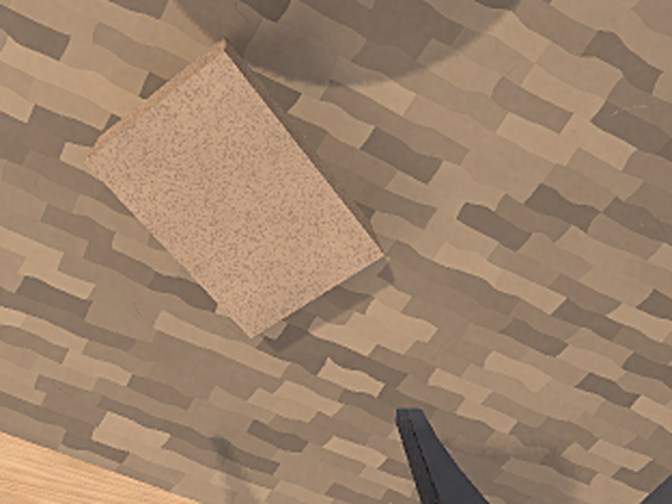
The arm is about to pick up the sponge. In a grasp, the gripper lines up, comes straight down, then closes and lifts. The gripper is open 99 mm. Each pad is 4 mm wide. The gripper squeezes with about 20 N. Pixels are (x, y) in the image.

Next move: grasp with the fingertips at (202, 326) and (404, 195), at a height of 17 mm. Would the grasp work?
Yes
